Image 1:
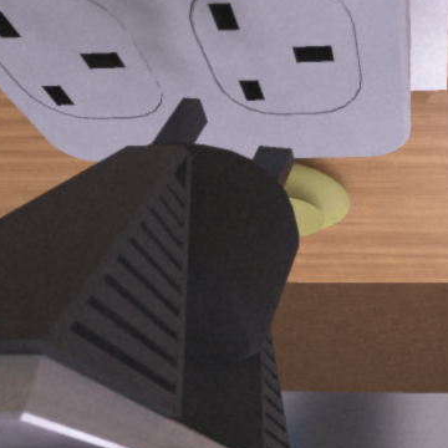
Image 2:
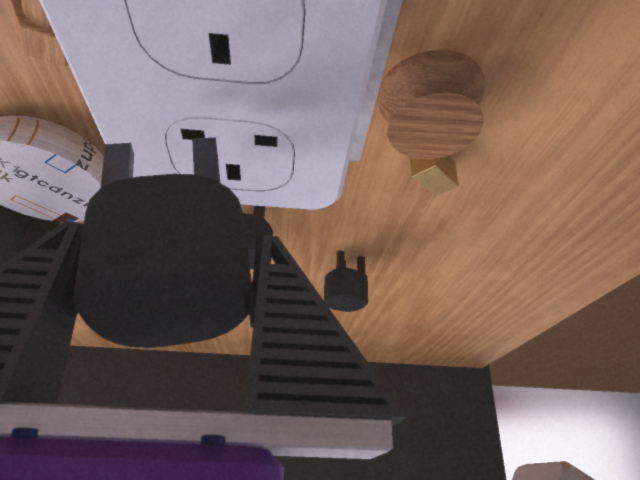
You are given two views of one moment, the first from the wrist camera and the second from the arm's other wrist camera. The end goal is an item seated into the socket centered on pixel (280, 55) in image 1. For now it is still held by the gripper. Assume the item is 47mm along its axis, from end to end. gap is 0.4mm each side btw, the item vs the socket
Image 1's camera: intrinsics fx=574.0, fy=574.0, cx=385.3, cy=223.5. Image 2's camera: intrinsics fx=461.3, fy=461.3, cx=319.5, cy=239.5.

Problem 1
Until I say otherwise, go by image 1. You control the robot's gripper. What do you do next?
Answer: Swing the item's tail end 12 degrees right and 8 degrees farther from the camera, pivoting on its tip. Shift the item 3.8 mm right and 17.9 mm closer to the camera. Then slide it straight in.
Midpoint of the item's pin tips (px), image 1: (247, 149)
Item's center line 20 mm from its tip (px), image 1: (215, 210)
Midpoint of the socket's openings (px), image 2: (231, 158)
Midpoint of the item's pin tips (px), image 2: (169, 170)
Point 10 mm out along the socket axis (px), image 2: (228, 183)
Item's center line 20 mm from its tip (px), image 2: (169, 224)
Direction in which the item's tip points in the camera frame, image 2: [-0.20, -0.78, 0.59]
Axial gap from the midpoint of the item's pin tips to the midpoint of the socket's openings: 14.4 mm
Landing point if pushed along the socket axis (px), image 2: (178, 133)
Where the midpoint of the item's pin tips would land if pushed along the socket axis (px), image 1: (255, 103)

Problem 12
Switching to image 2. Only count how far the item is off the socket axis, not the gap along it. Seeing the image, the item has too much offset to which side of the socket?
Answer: The left

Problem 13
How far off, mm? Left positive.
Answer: 17.3 mm
